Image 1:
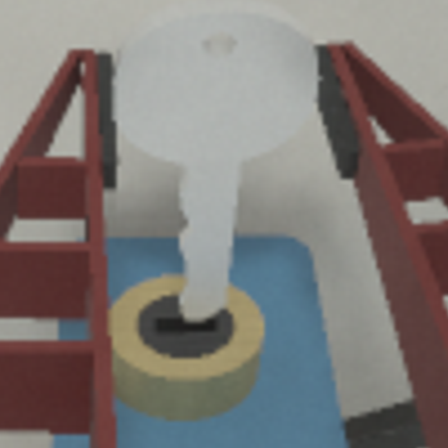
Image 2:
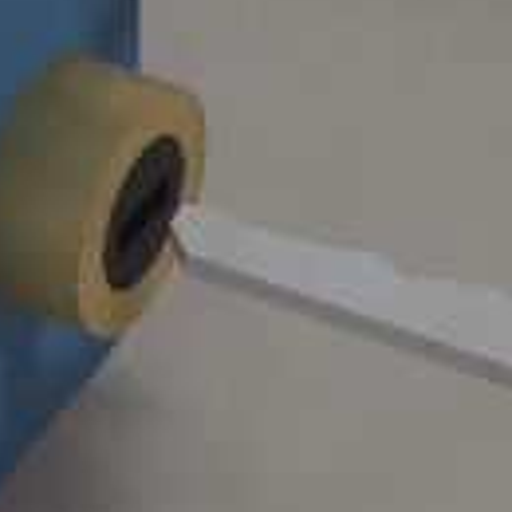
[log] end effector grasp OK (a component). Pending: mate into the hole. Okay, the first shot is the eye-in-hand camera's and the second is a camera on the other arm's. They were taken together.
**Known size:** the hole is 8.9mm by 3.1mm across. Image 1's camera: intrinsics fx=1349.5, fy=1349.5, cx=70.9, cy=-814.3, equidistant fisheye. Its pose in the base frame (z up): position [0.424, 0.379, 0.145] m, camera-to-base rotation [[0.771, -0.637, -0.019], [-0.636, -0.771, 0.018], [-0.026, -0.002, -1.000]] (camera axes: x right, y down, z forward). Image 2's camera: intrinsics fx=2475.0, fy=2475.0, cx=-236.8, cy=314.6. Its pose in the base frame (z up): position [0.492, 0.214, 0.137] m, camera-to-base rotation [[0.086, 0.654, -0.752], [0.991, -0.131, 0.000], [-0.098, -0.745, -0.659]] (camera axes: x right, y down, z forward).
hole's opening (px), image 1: (185, 325)
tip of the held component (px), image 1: (193, 315)
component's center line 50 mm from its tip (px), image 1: (216, 58)
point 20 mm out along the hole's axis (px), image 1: (193, 235)
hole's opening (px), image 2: (144, 213)
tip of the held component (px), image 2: (177, 223)
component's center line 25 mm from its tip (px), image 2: (460, 320)
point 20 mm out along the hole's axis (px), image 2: (362, 289)
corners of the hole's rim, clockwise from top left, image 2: (169, 170), (169, 198), (118, 257), (118, 228)
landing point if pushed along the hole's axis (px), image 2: (138, 210)
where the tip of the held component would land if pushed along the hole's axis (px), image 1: (192, 330)
